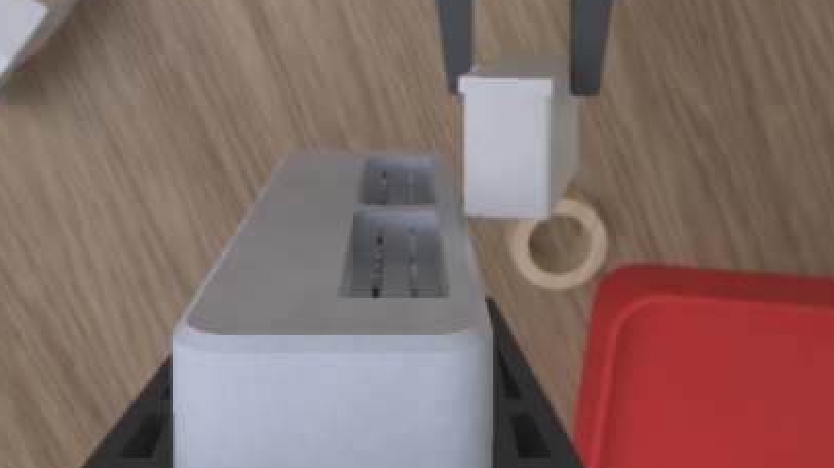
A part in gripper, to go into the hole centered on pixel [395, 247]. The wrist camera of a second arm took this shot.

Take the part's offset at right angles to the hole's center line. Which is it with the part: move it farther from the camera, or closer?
Move it closer to the camera, 25.5 mm.
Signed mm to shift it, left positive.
16.7 mm
